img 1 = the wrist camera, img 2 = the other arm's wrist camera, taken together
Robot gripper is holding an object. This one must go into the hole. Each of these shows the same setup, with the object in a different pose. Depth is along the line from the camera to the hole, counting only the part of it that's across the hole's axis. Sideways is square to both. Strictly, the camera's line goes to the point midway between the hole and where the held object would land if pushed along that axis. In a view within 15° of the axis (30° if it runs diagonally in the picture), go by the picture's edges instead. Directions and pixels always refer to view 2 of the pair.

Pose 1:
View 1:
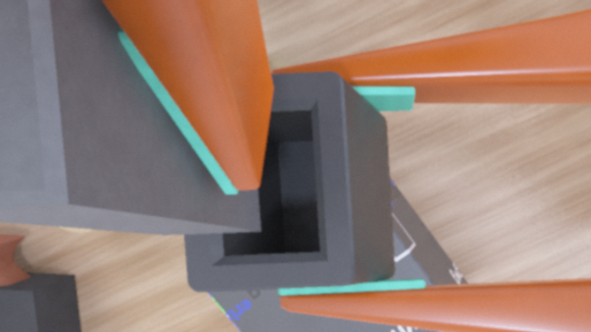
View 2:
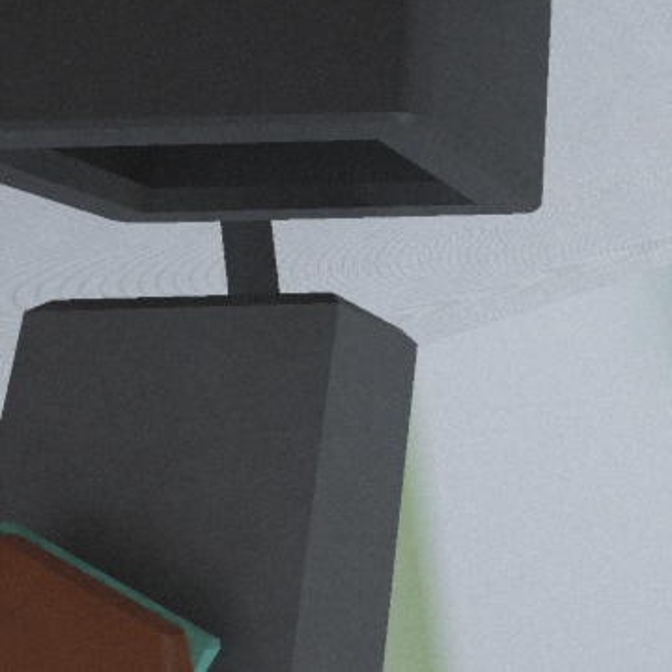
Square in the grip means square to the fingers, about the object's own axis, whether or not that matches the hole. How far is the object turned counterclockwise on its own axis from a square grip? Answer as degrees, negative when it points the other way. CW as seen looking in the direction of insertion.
1

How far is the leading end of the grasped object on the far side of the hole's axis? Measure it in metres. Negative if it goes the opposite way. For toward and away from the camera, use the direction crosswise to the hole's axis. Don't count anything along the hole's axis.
0.0045

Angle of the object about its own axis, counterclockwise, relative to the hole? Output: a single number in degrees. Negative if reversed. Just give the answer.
0

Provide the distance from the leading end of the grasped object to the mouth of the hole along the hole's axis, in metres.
0.0076 m

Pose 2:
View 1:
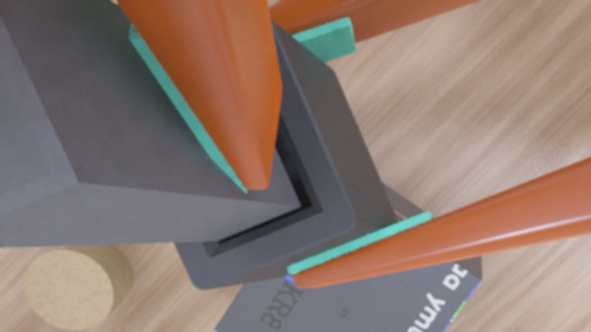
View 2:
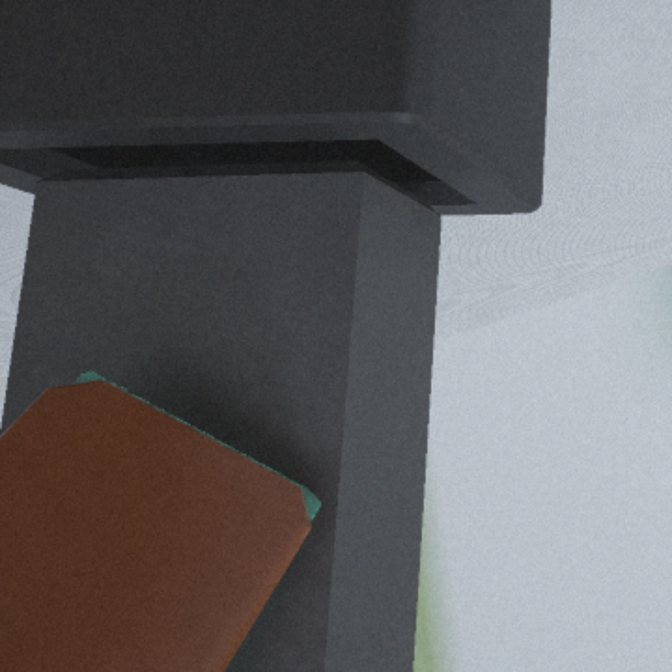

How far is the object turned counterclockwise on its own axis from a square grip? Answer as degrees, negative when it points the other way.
20

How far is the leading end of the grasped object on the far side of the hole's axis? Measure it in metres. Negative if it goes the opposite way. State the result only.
-0.0004

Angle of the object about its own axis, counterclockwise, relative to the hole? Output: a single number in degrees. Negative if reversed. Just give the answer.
0

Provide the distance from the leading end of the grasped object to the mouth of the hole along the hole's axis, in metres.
0.0004 m

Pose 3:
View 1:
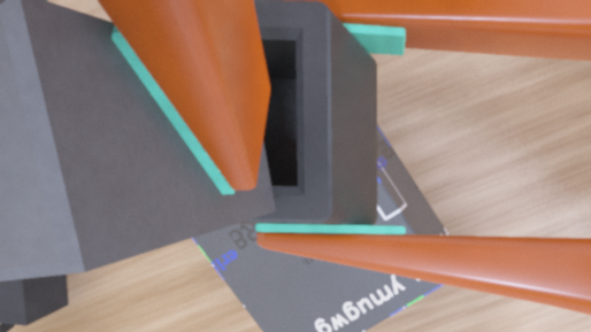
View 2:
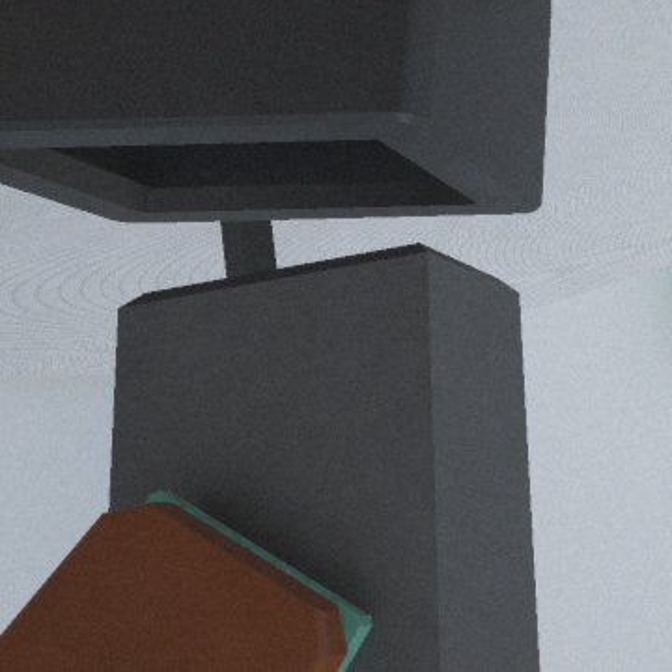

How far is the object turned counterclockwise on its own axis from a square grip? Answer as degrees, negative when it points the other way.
4

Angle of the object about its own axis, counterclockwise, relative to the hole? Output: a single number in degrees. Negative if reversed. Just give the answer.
7

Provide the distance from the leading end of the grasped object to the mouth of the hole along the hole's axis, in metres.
0.0064 m
